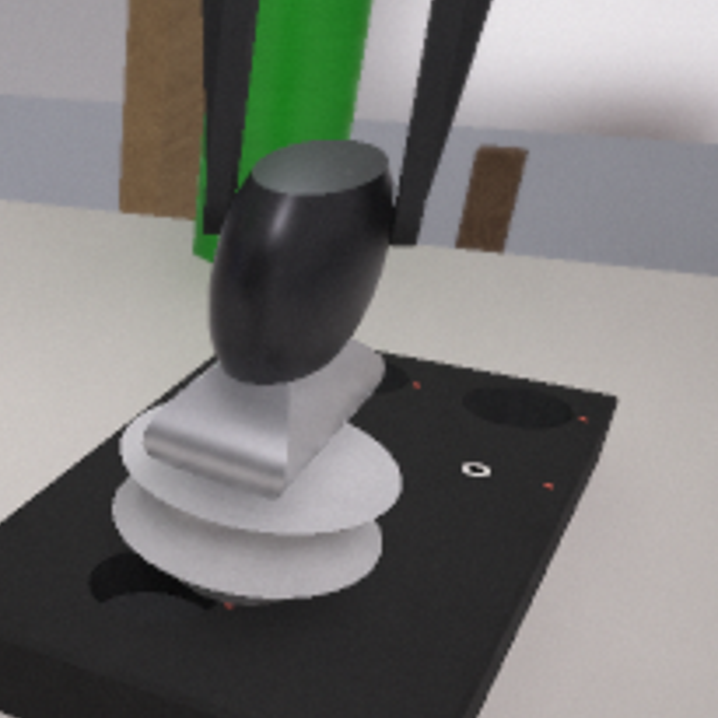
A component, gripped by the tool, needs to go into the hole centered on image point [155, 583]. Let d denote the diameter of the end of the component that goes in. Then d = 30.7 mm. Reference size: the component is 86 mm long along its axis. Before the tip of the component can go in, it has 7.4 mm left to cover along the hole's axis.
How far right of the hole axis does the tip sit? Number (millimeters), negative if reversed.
17.5

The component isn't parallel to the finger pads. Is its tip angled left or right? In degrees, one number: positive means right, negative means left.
-4

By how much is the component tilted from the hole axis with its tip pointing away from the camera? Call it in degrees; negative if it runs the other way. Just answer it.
2

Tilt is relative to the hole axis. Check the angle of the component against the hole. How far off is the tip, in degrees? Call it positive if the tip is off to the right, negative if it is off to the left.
-4°
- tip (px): (235, 566)
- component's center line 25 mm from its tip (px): (256, 468)
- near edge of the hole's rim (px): (149, 620)
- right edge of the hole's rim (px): (222, 590)
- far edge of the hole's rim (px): (160, 550)
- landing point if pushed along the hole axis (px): (231, 594)
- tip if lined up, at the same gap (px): (157, 556)
